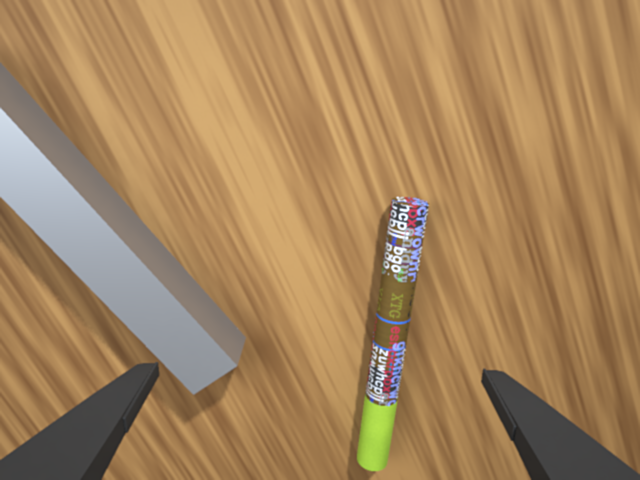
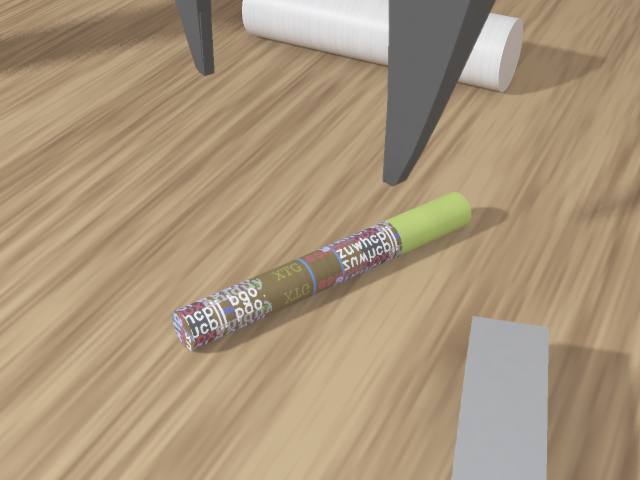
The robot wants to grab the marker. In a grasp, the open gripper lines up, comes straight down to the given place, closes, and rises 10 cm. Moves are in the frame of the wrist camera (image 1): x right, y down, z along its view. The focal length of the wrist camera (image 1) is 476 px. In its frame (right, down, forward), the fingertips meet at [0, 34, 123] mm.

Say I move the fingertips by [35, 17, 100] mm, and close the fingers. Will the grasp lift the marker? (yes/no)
no

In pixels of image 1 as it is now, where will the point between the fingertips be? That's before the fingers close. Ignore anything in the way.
[394, 349]

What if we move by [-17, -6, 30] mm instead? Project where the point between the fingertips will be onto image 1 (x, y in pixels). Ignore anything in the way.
[265, 327]

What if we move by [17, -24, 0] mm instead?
[384, 278]
